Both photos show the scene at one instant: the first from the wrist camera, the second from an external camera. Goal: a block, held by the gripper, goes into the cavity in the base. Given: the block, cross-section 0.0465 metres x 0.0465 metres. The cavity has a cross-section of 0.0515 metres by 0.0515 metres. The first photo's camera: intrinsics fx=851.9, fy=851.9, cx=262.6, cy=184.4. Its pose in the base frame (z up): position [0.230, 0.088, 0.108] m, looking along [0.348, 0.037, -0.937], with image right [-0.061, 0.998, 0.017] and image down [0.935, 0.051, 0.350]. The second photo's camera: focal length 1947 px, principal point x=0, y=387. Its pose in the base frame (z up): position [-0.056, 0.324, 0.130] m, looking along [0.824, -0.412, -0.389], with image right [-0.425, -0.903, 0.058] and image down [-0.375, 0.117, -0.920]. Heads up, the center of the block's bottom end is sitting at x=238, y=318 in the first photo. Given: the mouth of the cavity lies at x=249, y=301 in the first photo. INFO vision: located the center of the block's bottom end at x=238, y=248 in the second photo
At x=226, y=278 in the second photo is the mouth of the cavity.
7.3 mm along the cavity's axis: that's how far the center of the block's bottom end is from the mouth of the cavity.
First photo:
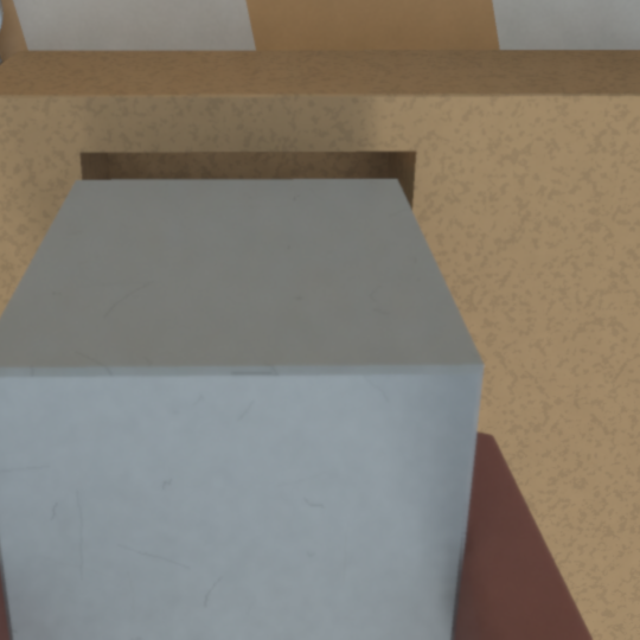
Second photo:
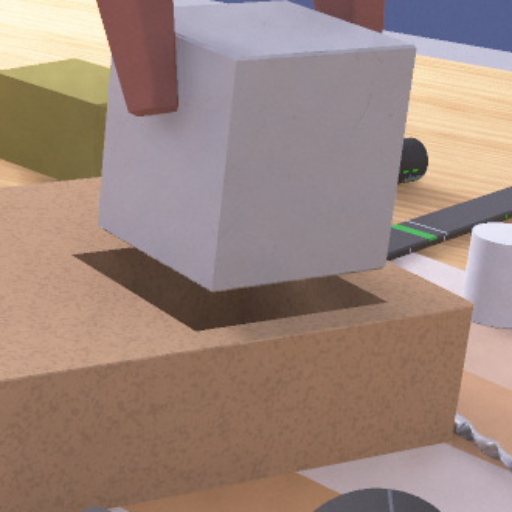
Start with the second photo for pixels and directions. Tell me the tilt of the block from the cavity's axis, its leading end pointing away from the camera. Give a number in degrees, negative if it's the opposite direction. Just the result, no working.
-0.2

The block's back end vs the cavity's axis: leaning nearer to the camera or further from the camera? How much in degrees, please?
Further, 0.2°

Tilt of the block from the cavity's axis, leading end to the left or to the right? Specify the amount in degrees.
0.0°
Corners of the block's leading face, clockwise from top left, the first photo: x=81, y=182, x=392, y=181, x=376, y=438, x=101, y=441
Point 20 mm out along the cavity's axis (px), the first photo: x=249, y=368
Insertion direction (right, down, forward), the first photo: [-0.02, -0.35, 0.94]
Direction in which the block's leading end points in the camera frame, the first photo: [-0.01, -0.35, 0.94]
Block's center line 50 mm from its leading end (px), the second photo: x=263, y=28
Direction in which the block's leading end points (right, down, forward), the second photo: [-0.06, 0.92, 0.39]
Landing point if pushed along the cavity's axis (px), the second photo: x=235, y=278
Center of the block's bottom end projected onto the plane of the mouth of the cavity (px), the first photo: x=238, y=296
